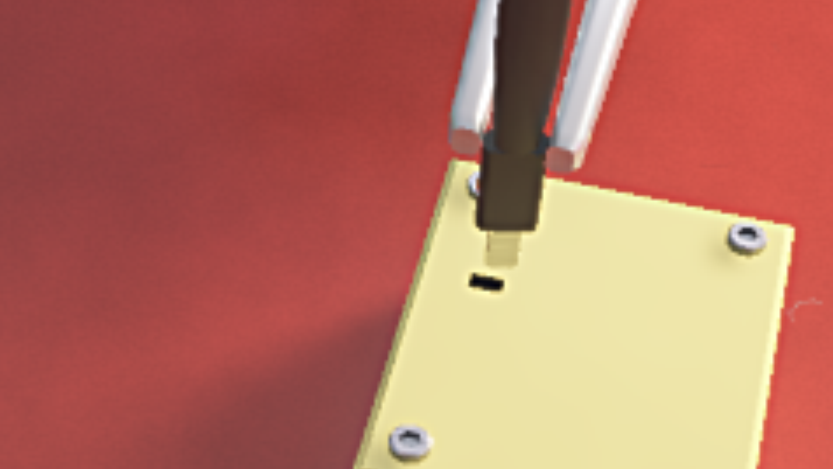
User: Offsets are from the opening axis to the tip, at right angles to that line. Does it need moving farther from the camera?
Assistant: Yes.
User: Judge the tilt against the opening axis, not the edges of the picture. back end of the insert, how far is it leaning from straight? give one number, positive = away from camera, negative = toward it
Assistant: -8.7°
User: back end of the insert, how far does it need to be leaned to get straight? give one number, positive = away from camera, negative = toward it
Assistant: +8.7°
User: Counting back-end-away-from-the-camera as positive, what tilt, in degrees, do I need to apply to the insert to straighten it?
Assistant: 8.7 degrees
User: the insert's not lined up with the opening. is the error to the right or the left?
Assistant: to the right
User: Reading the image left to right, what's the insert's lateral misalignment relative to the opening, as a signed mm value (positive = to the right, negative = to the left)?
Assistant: +1.3 mm
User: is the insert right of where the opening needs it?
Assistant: yes
